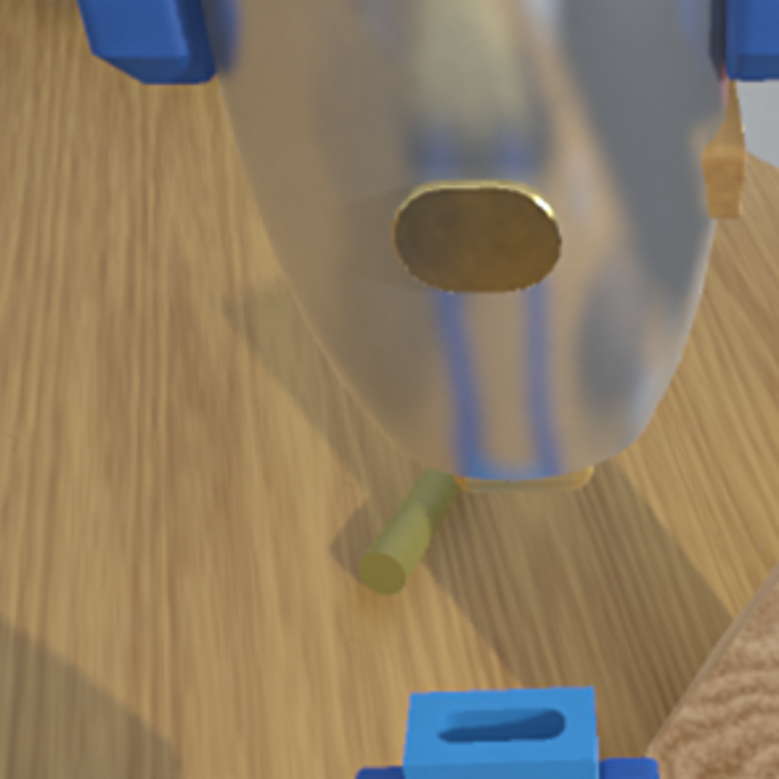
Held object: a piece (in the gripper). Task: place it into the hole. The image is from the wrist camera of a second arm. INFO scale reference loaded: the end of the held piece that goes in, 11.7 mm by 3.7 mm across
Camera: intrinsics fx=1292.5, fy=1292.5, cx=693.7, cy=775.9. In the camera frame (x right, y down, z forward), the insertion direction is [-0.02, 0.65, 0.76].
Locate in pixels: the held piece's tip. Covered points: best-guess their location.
(523, 476)
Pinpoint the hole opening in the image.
(500, 725)
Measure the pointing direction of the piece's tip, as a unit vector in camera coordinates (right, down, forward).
[-0.02, 0.57, 0.82]
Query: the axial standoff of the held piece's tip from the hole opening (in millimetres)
20.7
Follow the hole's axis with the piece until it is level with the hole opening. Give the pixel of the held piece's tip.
(541, 655)
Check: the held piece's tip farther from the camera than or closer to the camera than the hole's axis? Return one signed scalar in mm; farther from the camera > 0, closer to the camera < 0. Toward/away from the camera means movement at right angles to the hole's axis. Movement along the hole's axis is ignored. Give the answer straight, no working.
8.6
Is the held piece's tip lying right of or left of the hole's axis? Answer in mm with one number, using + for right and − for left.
4.5
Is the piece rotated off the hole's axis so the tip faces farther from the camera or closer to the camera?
Farther
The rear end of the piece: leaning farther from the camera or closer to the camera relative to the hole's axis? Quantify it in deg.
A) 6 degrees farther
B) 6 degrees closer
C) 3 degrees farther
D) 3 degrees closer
B
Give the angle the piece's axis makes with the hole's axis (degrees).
6
